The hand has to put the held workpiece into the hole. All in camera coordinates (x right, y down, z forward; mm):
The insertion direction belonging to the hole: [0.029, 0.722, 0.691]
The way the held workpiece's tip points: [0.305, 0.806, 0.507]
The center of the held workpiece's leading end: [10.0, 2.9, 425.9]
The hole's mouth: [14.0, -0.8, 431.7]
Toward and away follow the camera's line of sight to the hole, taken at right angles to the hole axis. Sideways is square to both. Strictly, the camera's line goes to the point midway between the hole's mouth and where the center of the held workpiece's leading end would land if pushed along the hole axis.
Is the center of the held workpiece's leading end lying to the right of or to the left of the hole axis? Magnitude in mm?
left, 3.9 mm
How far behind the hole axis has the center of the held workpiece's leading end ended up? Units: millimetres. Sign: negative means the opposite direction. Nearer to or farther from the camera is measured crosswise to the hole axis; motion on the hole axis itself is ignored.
-6.8
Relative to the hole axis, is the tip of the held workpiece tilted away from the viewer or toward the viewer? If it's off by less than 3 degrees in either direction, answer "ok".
toward
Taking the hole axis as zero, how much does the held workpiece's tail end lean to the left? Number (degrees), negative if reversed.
+16
